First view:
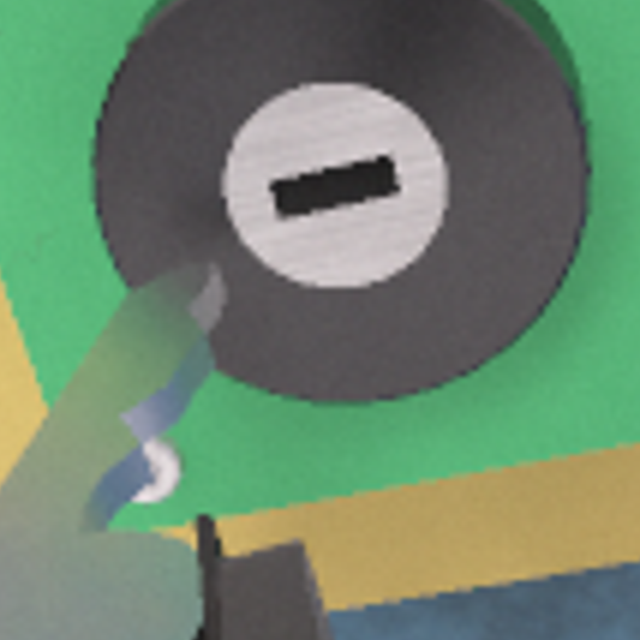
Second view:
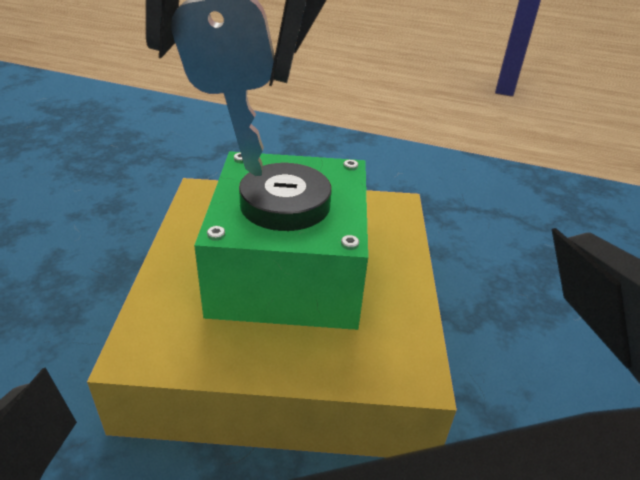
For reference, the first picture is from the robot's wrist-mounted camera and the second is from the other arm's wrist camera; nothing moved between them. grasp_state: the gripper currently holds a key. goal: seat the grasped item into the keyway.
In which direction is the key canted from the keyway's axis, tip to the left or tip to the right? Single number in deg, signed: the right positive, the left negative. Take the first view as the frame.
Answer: 9
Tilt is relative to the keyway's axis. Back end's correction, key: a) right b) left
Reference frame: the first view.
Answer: a
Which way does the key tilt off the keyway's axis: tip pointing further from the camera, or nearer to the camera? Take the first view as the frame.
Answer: Nearer
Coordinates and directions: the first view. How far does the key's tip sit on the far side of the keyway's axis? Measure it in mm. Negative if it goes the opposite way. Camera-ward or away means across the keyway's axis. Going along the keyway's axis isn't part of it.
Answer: 5.7
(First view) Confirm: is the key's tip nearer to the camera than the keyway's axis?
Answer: No
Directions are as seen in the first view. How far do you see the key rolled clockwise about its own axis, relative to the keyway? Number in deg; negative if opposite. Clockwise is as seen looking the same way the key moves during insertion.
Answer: 0
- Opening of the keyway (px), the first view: (334, 187)
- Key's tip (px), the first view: (203, 279)
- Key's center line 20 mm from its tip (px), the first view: (88, 466)
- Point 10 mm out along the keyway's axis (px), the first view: (320, 255)
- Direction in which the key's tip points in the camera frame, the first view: [0.36, -0.51, 0.78]
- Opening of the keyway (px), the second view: (285, 185)
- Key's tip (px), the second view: (259, 173)
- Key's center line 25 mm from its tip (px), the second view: (239, 100)
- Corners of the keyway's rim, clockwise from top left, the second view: (274, 182), (297, 184), (296, 188), (273, 187)
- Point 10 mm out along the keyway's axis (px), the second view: (285, 158)
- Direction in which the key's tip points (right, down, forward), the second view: [0.16, 0.75, 0.64]
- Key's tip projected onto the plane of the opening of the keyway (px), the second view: (259, 187)
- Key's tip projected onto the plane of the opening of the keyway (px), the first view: (213, 246)
